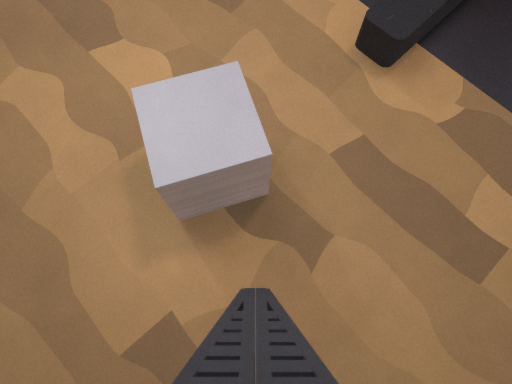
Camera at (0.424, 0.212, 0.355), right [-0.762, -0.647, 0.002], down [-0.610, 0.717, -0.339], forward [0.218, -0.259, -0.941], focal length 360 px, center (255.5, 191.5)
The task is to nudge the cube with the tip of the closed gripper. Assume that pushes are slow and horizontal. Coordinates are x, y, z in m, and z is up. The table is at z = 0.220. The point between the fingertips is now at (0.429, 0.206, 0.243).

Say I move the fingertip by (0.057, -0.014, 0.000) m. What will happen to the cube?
It slides, and turns clockwise by about 40° (seen from above).

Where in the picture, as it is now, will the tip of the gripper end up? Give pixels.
(155, 150)

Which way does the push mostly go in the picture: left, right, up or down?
up
